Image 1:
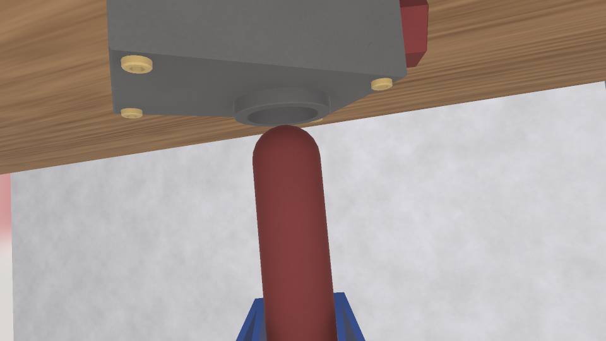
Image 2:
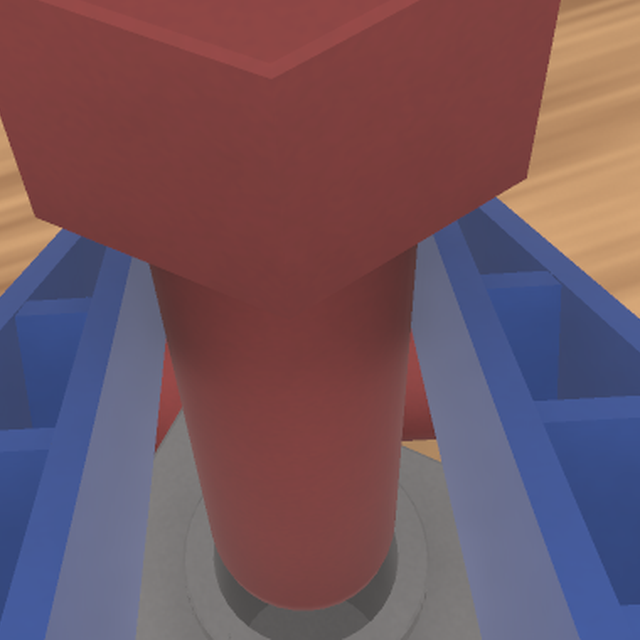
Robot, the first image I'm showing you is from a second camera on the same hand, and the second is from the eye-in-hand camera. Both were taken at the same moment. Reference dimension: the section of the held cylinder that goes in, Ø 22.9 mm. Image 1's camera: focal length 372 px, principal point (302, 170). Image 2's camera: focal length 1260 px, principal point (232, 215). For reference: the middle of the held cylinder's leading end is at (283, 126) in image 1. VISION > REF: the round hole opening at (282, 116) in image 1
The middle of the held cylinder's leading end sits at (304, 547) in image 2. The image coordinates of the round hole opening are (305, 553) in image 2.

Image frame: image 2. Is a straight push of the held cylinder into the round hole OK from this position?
Yes. It's lined up and straight, so guide it straight in.
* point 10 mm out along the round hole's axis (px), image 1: (285, 145)
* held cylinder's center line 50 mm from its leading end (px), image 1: (296, 275)
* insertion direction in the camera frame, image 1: [-0.08, -0.99, 0.08]
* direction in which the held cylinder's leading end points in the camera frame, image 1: [-0.09, -0.99, 0.08]
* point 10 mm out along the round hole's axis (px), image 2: (303, 524)
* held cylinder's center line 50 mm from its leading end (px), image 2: (290, 362)
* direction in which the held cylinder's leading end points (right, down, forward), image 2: [0.07, 0.58, 0.81]
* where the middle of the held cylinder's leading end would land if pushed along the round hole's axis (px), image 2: (305, 557)
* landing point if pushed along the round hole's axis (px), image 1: (282, 115)

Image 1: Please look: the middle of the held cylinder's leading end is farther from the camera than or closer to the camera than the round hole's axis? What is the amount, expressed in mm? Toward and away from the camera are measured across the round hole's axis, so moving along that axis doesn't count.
closer, 0.6 mm
